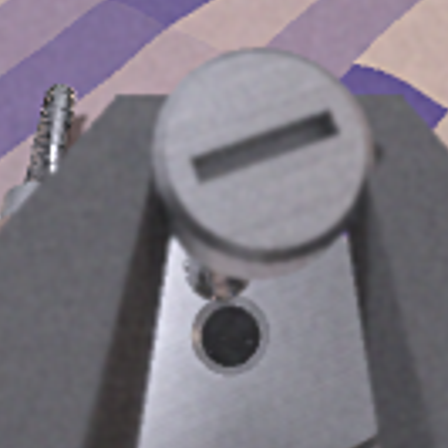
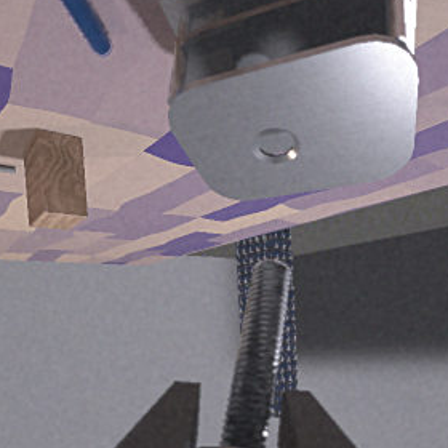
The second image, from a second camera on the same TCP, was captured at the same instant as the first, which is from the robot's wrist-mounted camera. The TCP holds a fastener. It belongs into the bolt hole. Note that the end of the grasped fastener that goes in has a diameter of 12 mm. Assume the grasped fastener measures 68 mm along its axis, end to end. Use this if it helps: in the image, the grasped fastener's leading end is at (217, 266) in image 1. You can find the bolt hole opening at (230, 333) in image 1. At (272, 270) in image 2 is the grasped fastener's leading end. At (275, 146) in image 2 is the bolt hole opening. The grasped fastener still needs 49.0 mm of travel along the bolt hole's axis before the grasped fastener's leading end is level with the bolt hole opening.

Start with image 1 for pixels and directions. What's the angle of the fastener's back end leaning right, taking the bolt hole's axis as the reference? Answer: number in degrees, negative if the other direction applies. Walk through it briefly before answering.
Leading end at (217, 266)
50 mm back along its center line: (248, 191)
If it were straight, that would be at (203, 117)
The difference has a component of 37.5 px right
At about 8.18 px/mm, that's 37.5 / 8.18 = 4.6 mm
Its back end leans asin(4.6 / 50) = 5° that way, so its leading end points left
So: 5

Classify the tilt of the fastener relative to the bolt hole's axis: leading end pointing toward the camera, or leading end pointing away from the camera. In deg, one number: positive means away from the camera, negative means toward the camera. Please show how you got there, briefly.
Leading end at (217, 266)
50 mm back along its center line: (248, 191)
If it were straight, that would be at (203, 117)
The difference has a component of 73.1 px toward the camera
At about 7.34 px/mm, that's 73.1 / 7.34 = 10.0 mm
Its back end leans asin(10.0 / 50) = 12° that way, so its leading end points away from the camera
So: 12

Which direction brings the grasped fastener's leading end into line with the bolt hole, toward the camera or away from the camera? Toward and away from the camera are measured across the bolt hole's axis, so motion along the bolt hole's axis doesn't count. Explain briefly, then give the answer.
Image 1: leading end at (217, 266), bolt hole at (230, 333)
Image 2: leading end at (272, 270), bolt hole at (275, 146)
Let g be the gap along the axis, d the offset away from image 1's camera, and s the offset to the right in image 1
s ≈ -1.2 mm
In image 1 it looks 10.8 mm out along the axis: 0.29 g + 0.96 d + 0.01 s = 10.8
In image 2 it looks 34.4 mm out along the axis: 0.75 g + 0.66 d + 0.02 s = 34.4
Solving: g = 49.0 mm, d = -3.5 mm
So: Away
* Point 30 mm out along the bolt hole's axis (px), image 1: (226, 284)
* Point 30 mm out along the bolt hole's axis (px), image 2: (271, 222)
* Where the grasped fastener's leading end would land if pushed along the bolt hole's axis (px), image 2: (278, 139)
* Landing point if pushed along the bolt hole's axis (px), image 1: (226, 352)

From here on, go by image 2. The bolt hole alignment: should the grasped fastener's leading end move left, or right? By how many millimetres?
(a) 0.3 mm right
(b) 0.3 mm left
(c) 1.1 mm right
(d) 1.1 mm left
d

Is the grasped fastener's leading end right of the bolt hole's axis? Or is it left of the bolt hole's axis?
Right

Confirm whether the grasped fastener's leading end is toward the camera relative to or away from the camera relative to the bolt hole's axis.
Toward
